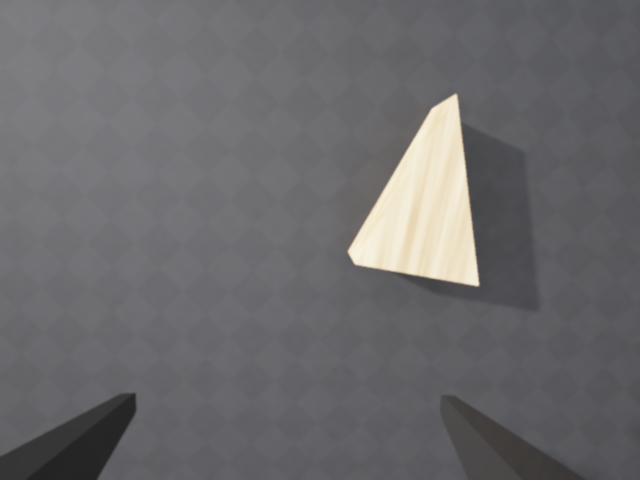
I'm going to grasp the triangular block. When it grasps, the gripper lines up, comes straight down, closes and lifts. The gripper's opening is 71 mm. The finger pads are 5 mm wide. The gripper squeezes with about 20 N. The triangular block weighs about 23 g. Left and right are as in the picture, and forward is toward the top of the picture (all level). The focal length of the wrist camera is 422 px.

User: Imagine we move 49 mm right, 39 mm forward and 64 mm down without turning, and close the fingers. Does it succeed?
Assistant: Yes.

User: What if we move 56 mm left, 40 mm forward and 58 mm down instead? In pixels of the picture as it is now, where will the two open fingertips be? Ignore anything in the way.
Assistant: (37, 211) and (239, 215)

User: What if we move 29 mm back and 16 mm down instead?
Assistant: (165, 468) and (418, 469)
